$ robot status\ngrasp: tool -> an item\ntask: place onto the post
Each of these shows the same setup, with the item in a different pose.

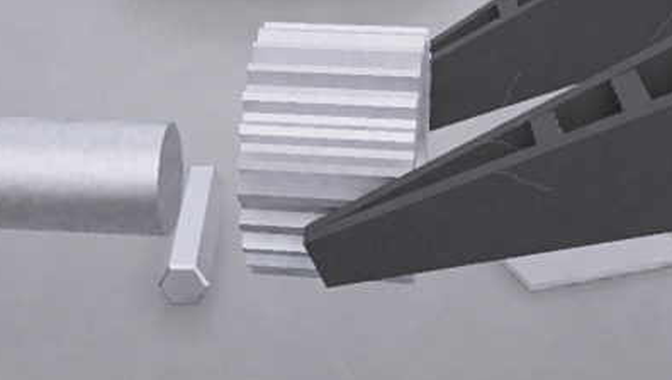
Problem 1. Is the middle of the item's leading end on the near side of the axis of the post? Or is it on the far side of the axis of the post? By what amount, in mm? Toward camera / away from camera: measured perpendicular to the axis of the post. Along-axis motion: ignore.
near side, 1.2 mm
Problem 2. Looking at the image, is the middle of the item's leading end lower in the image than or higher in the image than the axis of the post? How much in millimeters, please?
higher, 3.9 mm
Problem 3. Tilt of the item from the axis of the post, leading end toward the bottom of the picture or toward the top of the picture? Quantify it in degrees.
up, 1°
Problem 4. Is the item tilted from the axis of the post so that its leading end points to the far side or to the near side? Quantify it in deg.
far side, 2°
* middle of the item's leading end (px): (263, 149)
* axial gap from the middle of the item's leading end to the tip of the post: 10.7 mm

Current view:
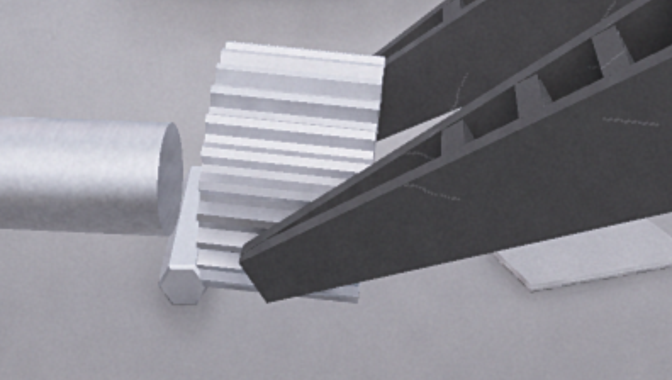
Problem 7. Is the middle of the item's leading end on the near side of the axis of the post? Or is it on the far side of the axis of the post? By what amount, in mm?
far side, 1.0 mm
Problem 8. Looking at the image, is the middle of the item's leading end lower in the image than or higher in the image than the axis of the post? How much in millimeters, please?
higher, 1.9 mm
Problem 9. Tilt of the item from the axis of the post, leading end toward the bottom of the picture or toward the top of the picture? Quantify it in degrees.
up, 4°
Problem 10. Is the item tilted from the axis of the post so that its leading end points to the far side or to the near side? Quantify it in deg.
near side, 3°
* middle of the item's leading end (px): (218, 164)
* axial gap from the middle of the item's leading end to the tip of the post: 5.2 mm
